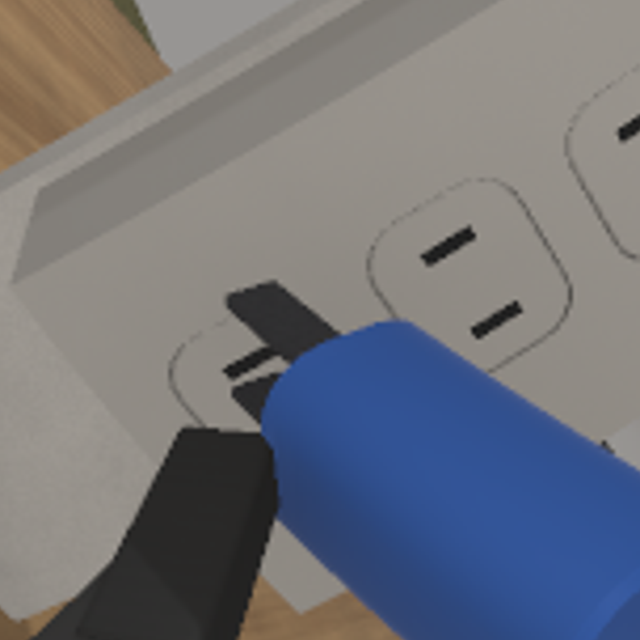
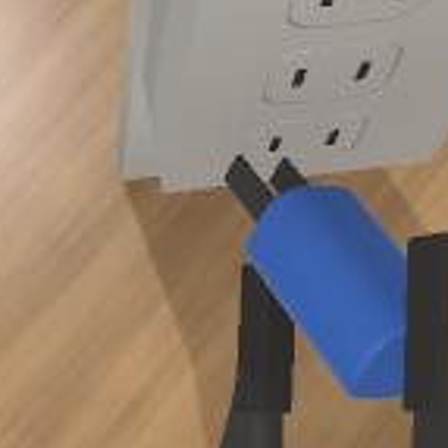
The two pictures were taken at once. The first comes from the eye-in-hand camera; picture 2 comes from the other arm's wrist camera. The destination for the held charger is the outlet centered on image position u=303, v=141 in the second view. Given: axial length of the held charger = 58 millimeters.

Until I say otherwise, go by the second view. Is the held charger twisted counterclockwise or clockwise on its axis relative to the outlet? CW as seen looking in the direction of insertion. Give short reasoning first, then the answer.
Across its tip, its midline runs from [248, 178] to [261, 155]
Matched to the outlet, that would run from [254, 177] to [255, 156]
So it's rolled about 29° clockwise
So: clockwise
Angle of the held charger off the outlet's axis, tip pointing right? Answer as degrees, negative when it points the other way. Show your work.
Tip at [254, 167]
50 mm back along its center line: [385, 333]
If it were straight, that would be at [299, 393]
The difference has a component of 95.1 px right
At about 5.29 px/mm, that's 95.1 / 5.29 = 18.0 mm
Its tail end leans asin(18.0 / 50) = 21° that way, so its tip points left
So: -21
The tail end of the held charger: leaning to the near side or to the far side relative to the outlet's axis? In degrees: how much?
near side, 16°
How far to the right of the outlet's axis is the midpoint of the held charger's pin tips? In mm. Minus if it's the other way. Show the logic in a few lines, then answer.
Tip at [254, 167], outlet at [303, 141]
Gap along the axis ≈ 6.3 mm
Pushed straight in, it lands at [249, 140]
Its miss has a component of 53.1 px left
Scale that way ≈ 4.73 px/mm
Offset = 53.1 / 4.73 = 11.2 mm
So: -11.2
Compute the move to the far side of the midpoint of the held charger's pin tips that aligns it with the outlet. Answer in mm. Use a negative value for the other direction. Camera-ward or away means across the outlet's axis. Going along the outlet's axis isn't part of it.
6.5
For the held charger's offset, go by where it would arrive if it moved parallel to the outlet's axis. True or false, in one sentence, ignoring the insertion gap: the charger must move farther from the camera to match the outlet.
True, it must move farther from the camera.
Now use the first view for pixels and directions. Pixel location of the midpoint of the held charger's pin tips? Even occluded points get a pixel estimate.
[250, 338]
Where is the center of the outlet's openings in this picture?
[278, 398]
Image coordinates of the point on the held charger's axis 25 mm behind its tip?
[387, 458]
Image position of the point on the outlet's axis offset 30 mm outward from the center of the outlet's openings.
[315, 555]
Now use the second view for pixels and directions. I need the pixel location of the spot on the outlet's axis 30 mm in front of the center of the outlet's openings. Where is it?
[331, 269]
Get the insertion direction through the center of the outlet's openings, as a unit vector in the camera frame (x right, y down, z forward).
[-0.13, -0.94, 0.32]
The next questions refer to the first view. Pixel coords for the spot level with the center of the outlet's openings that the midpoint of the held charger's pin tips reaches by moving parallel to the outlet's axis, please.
[246, 312]
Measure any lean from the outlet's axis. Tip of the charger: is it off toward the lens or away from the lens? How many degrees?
Toward the lens, 8°
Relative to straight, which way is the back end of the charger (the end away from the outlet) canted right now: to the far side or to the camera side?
Far side
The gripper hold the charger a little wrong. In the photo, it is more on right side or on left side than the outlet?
Left side
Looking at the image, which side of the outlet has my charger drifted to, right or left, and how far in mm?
Left, 1.9 mm
